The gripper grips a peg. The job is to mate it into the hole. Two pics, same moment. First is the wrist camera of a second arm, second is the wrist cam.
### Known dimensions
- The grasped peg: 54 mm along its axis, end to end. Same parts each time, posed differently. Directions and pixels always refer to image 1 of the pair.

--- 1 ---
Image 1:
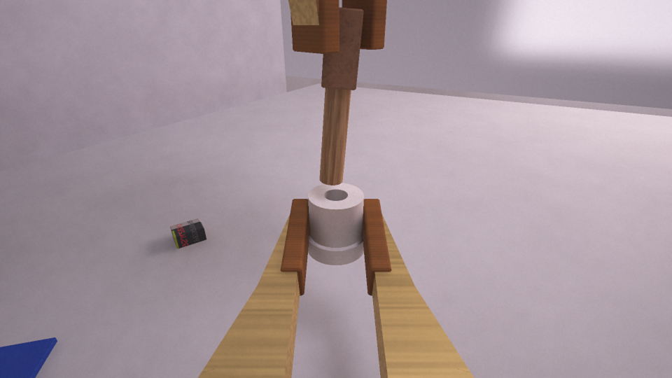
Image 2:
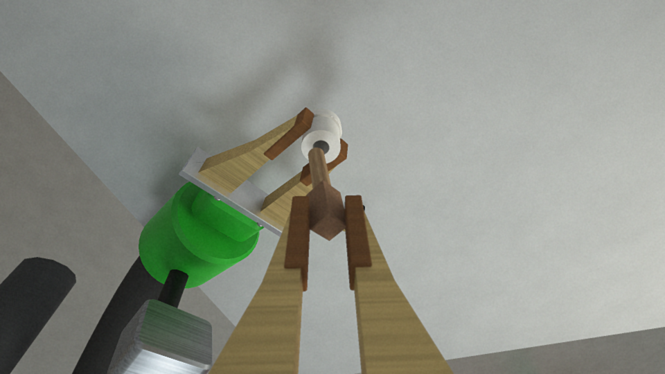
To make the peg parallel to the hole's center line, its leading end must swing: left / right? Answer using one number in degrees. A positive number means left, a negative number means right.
-5
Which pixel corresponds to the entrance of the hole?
(336, 194)
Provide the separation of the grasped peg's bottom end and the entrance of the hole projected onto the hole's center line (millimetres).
7 mm

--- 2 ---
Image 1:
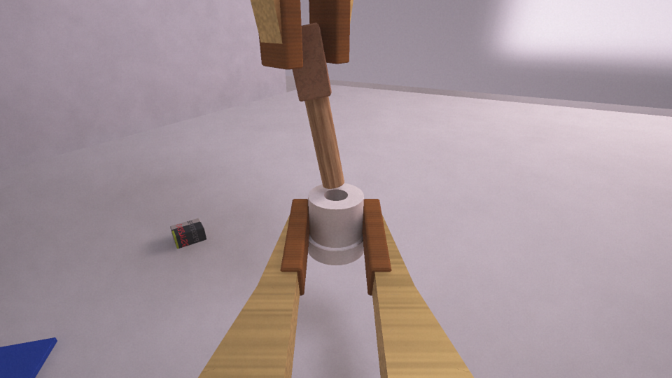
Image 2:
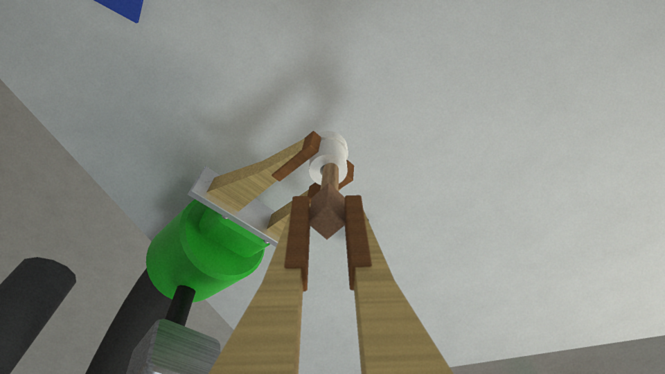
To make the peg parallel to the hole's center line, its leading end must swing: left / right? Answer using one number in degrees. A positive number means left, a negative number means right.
11
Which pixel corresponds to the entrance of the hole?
(336, 194)
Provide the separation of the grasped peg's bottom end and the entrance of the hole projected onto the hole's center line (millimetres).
3 mm

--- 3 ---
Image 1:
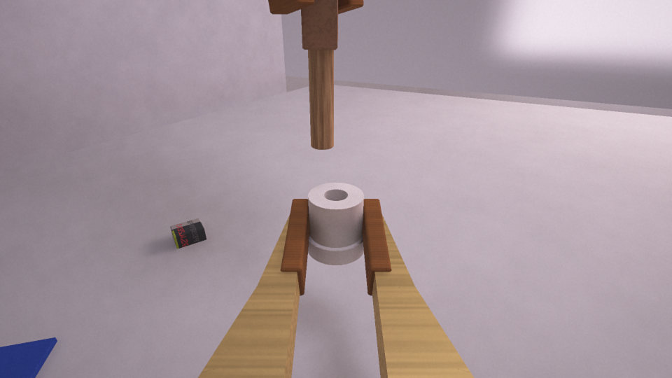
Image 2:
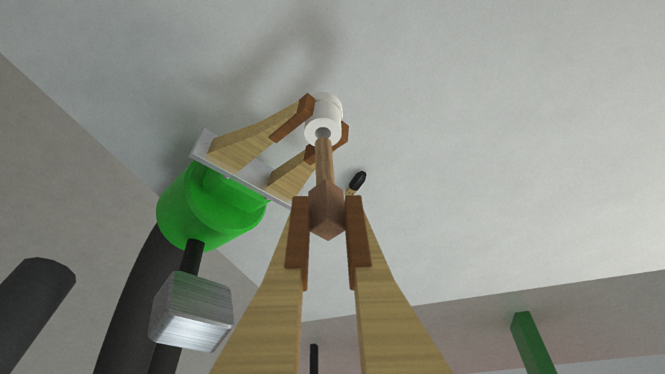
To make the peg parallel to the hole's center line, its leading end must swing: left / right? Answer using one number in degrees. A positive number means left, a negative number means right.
0
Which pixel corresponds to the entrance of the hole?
(336, 194)
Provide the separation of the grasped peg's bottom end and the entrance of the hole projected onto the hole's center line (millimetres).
17 mm
